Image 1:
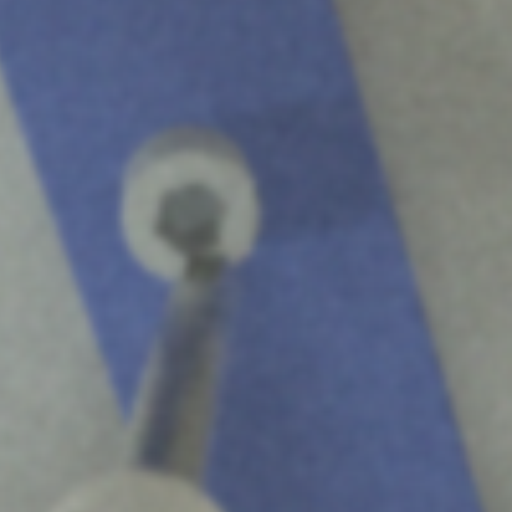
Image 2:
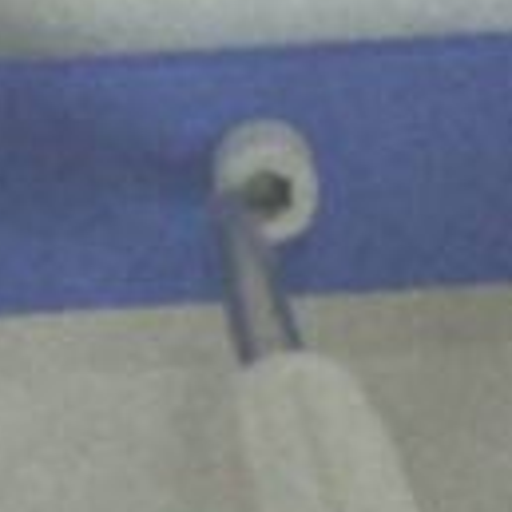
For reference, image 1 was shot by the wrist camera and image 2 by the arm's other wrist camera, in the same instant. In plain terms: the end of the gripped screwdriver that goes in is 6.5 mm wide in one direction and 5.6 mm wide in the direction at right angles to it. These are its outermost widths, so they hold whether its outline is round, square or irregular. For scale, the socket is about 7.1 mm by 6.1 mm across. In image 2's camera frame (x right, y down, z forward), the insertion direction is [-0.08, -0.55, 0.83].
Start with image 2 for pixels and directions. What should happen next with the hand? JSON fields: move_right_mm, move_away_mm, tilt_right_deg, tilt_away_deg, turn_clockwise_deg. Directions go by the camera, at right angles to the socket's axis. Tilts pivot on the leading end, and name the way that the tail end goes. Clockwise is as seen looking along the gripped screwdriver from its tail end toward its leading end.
{"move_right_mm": 4.4, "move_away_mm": 0.3, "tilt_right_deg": -4, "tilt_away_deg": 6, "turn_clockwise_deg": -18}

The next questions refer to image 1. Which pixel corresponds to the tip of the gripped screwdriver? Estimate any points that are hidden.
(207, 282)

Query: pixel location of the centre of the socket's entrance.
(191, 218)

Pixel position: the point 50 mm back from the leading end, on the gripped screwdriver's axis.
(158, 485)

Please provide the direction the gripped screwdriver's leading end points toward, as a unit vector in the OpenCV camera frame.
[0.14, -0.47, 0.87]

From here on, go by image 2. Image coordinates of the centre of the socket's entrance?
(266, 195)

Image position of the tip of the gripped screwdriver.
(229, 213)

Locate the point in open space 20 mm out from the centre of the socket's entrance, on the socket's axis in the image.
(274, 266)

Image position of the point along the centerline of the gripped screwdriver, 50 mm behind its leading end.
(273, 365)

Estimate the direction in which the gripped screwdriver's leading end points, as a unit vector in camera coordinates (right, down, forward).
[-0.13, -0.45, 0.88]

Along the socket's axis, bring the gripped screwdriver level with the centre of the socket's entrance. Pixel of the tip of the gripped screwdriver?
(228, 197)

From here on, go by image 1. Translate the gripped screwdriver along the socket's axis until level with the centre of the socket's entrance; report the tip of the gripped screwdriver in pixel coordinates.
(205, 265)

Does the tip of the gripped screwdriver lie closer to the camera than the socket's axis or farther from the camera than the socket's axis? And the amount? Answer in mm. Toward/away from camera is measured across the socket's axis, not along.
farther, 4 mm

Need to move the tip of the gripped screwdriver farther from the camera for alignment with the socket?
no

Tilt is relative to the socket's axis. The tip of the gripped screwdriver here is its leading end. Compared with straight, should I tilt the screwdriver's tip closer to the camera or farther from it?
Closer to the camera.

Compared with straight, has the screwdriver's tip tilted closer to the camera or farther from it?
Farther from the camera.
